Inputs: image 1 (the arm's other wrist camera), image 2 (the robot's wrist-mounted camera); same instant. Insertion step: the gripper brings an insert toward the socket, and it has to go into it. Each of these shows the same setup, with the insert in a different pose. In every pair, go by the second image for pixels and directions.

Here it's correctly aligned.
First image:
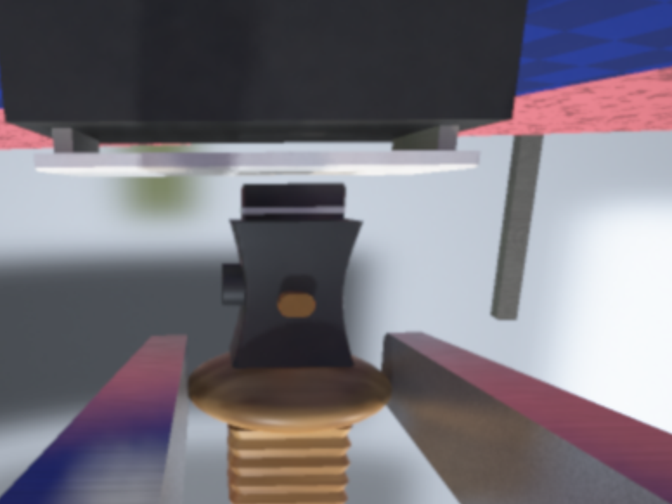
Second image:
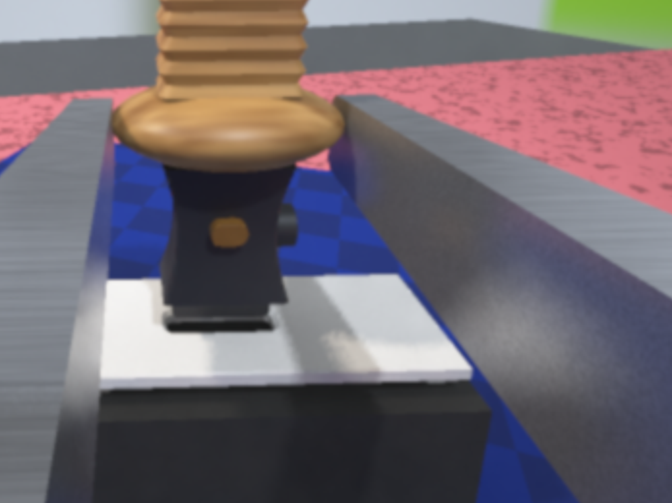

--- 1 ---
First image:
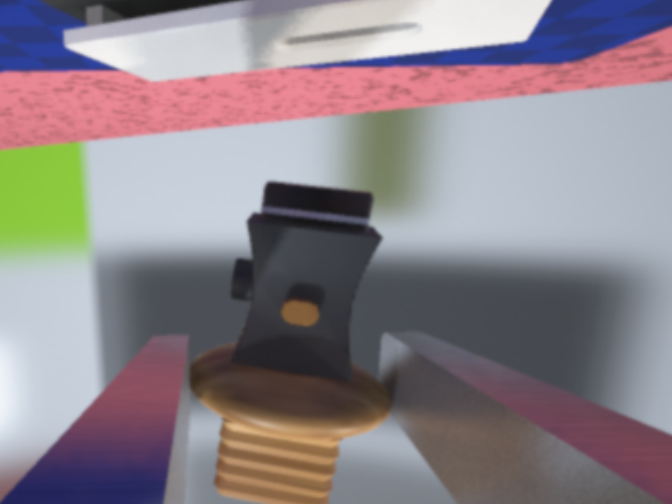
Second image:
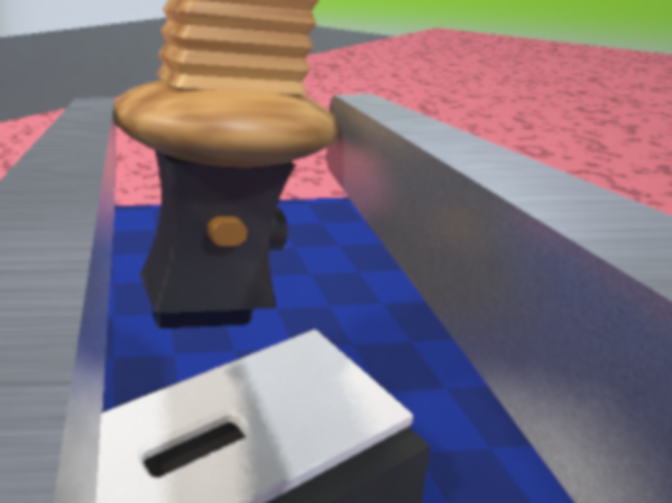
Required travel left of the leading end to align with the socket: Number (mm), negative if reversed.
0.8
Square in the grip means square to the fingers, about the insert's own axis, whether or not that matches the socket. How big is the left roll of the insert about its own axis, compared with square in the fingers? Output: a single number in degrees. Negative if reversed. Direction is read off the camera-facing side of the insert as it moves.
-11
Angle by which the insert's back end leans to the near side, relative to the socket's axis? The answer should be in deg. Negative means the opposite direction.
-7
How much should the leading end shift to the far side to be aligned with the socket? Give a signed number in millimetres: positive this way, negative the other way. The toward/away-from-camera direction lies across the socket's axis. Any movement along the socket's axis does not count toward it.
-5.4

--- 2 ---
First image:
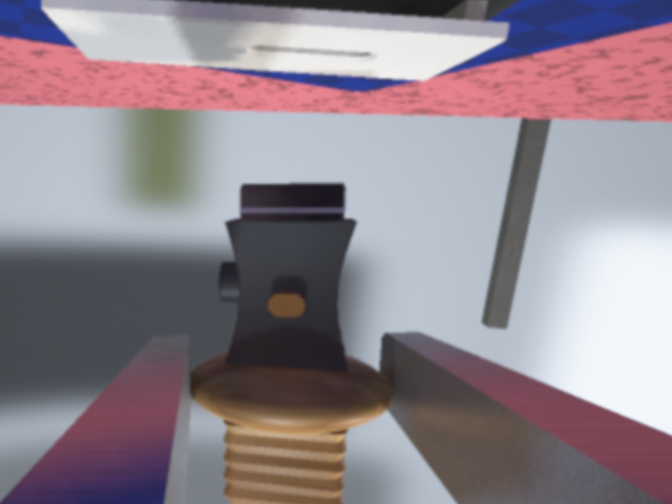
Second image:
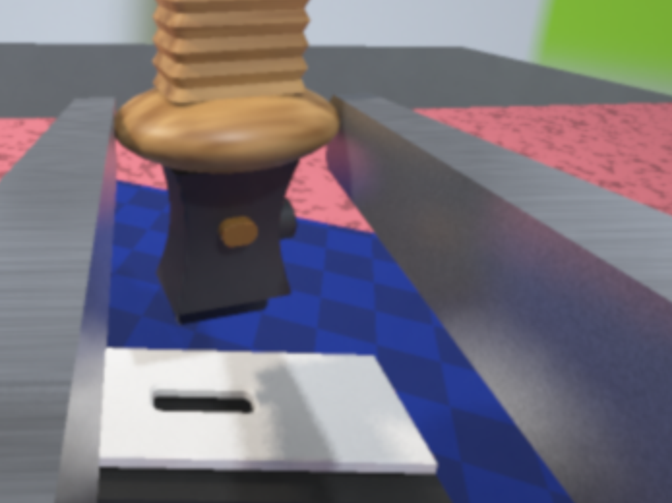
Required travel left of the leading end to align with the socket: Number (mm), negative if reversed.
1.7
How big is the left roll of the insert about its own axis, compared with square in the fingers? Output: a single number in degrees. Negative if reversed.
-13
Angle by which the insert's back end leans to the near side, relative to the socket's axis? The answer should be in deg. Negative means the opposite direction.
1
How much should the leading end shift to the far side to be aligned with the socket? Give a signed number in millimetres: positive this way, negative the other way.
1.2

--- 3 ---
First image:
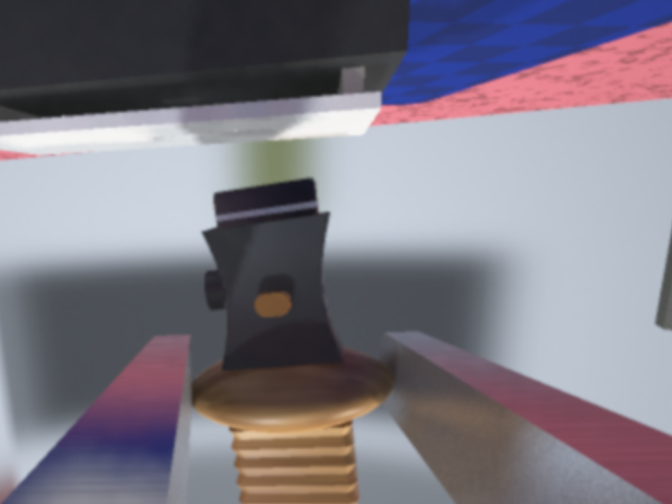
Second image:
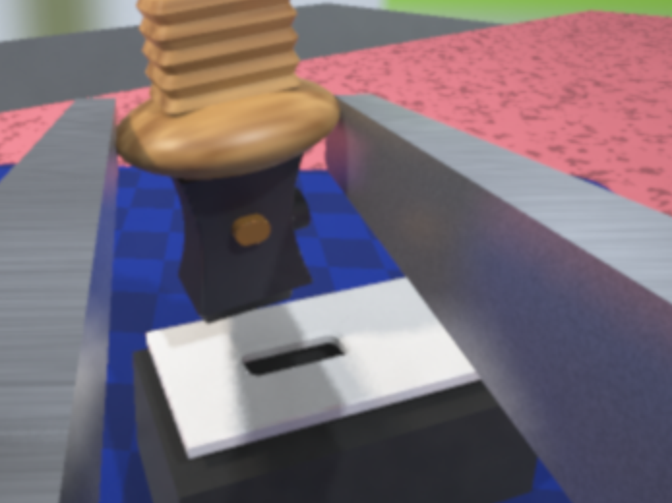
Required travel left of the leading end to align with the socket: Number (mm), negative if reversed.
-9.3
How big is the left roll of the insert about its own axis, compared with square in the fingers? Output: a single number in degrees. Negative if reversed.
-13
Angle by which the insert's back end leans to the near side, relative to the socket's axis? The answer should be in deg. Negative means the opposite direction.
3
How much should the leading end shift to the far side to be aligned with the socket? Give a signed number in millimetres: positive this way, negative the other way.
-0.7

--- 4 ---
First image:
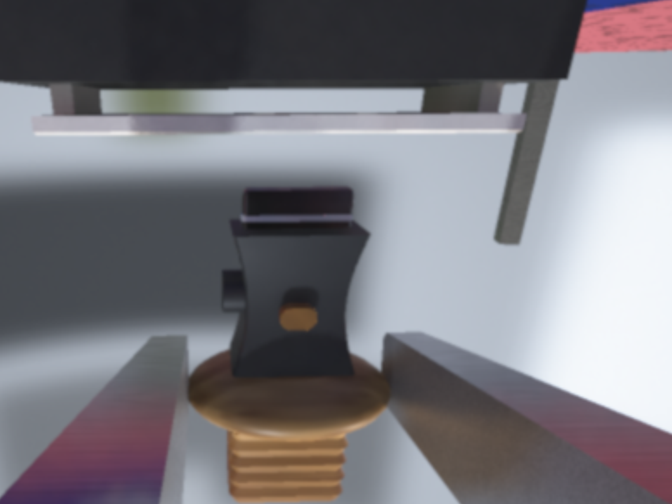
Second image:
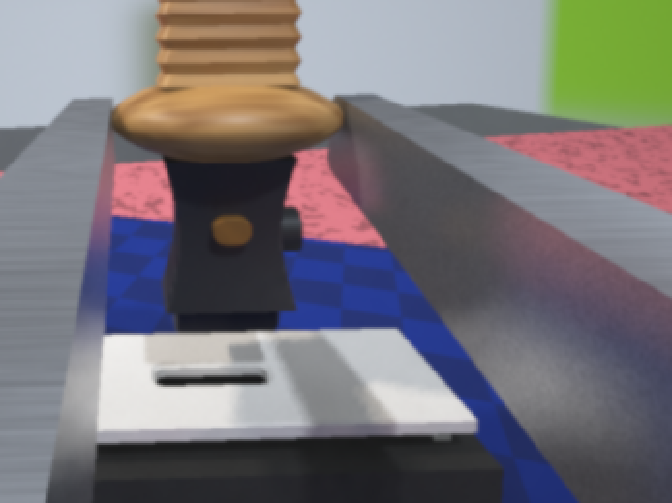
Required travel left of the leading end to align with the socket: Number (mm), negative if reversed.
2.5
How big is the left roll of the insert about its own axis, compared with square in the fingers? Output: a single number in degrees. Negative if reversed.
0
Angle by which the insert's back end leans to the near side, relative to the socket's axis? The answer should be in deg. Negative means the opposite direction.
0
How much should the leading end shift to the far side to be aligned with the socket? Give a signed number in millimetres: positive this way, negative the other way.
0.5

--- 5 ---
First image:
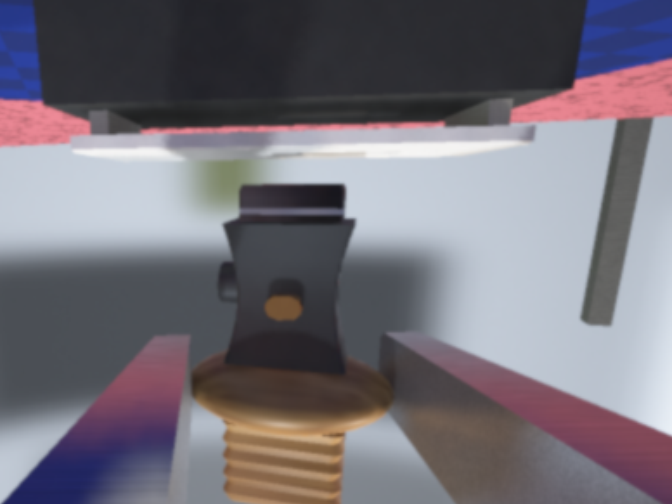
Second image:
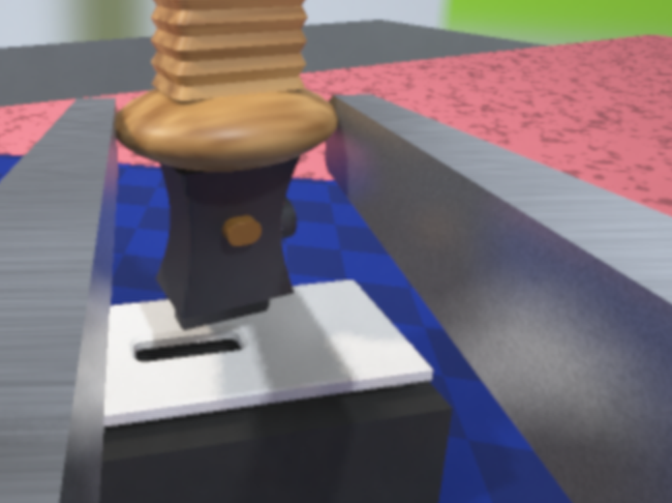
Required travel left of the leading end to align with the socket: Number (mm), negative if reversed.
6.4
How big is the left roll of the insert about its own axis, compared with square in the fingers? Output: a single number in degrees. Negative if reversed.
-17
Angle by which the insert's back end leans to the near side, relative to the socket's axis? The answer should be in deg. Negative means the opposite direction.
-1
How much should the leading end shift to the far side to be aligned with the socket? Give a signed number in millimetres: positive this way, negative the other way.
-2.1
